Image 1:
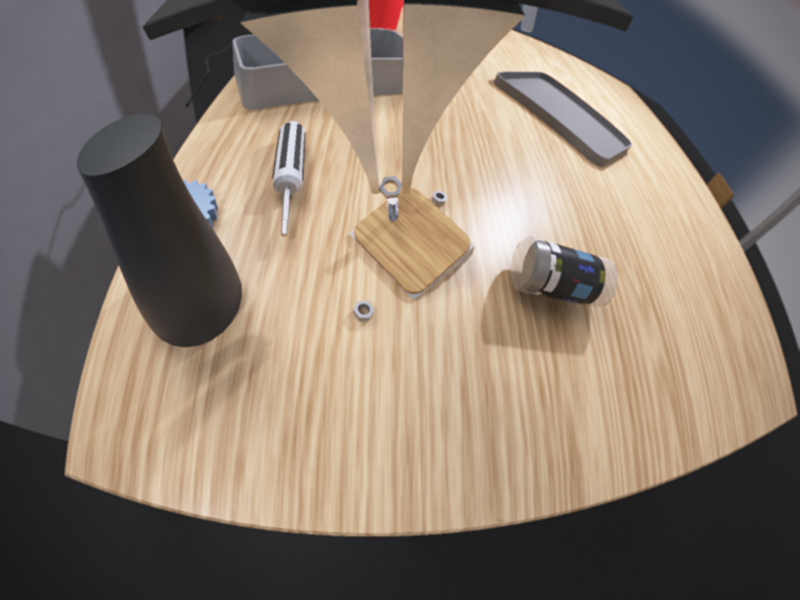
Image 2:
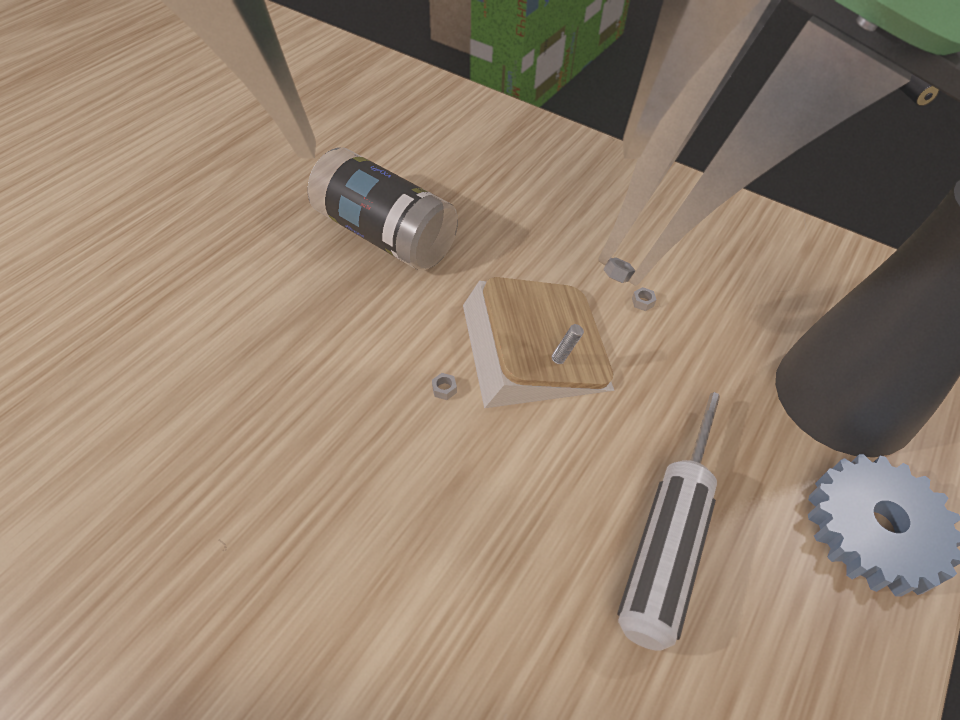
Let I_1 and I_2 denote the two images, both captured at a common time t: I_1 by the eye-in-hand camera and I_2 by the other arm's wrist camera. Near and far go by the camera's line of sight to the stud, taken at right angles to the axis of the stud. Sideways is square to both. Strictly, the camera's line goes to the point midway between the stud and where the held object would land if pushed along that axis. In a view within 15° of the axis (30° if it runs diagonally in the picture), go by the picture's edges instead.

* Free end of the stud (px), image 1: [392, 200]
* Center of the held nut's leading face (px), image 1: [390, 189]
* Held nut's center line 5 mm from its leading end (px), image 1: [391, 185]
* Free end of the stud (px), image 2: [577, 329]
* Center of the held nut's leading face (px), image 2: [616, 276]
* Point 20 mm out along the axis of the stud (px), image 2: [600, 295]
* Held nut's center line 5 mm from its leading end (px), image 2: [622, 264]
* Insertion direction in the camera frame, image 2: [-0.32, 0.61, 0.73]
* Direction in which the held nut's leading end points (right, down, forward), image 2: [-0.34, 0.78, 0.52]
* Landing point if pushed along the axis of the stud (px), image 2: [588, 318]
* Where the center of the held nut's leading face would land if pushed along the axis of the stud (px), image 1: [391, 214]
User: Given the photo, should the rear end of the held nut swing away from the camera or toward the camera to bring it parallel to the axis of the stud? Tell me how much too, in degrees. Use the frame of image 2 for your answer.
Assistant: 14.4 degrees toward
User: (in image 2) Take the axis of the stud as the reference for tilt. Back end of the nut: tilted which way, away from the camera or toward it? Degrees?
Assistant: Away from the camera, 14.4°
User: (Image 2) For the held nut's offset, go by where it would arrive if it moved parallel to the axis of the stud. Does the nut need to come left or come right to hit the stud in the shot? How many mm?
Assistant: Left, 1.0 mm
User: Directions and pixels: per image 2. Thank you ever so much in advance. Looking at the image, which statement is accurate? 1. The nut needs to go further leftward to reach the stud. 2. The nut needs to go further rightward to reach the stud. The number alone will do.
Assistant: 1
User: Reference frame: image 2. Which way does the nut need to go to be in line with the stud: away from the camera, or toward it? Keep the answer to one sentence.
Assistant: It needs to go toward the camera.
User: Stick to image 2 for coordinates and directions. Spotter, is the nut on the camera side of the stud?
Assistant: No
